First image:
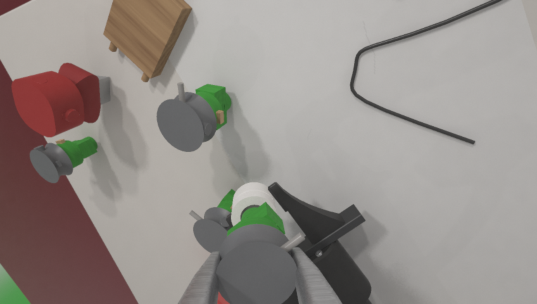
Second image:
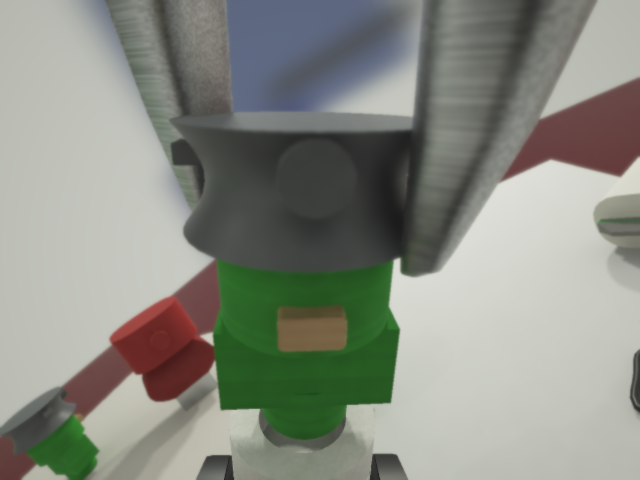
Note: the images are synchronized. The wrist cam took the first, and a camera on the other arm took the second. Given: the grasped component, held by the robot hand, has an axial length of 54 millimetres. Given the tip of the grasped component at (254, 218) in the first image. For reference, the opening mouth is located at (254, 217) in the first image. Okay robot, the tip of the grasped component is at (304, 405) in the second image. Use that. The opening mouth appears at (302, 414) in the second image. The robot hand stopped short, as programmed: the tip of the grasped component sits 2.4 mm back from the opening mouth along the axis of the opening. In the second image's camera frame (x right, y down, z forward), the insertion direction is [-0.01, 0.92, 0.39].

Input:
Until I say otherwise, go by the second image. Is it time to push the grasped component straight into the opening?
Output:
Yes. It's lined up and straight, so push it straight in.
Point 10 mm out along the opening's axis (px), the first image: (254, 225)
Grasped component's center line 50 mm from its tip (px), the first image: (256, 272)
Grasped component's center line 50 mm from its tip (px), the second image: (306, 144)
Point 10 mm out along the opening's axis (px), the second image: (302, 374)
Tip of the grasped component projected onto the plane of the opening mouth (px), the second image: (304, 414)
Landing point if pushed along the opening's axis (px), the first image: (254, 217)
